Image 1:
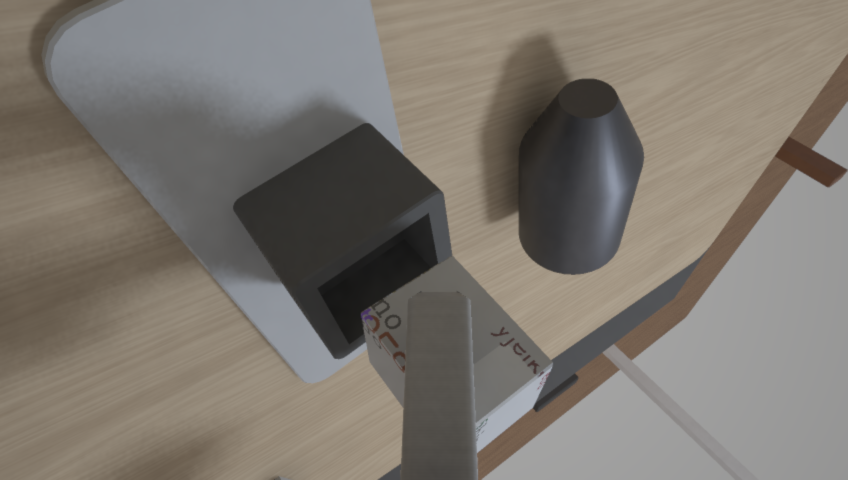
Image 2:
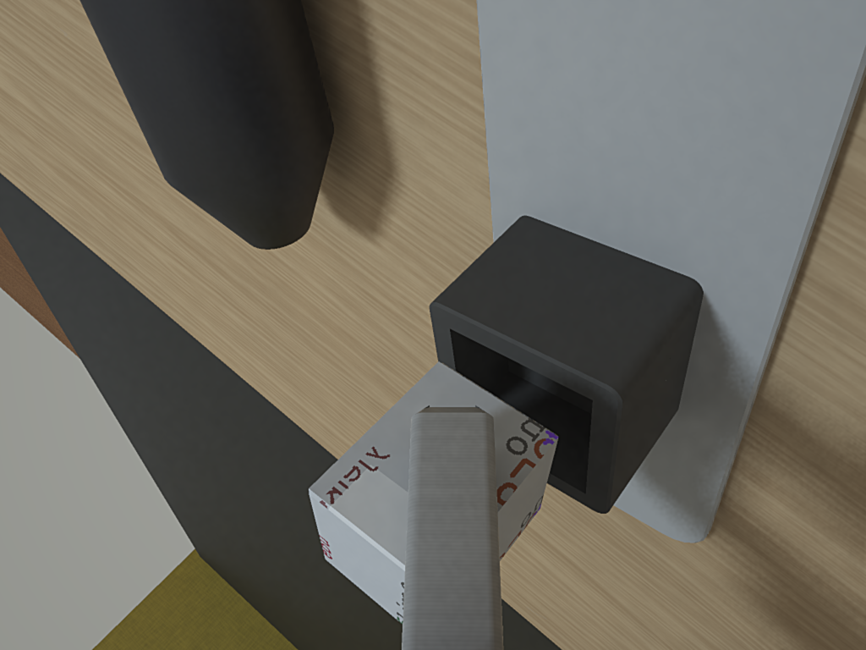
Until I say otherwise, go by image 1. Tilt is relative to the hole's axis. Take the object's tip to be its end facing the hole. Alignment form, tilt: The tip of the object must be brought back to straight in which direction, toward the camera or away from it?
The tip must be brought back 3° away from the camera.

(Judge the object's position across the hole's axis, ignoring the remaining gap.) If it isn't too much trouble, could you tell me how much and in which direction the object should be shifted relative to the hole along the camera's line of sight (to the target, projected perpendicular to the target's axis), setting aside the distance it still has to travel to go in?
1.7 mm toward the camera

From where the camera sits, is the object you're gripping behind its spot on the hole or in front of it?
Behind

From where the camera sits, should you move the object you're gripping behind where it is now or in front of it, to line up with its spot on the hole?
In front

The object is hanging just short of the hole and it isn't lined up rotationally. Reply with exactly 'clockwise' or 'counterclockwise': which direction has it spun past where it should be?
clockwise

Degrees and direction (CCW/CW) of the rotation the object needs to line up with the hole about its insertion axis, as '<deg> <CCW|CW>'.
7 CCW
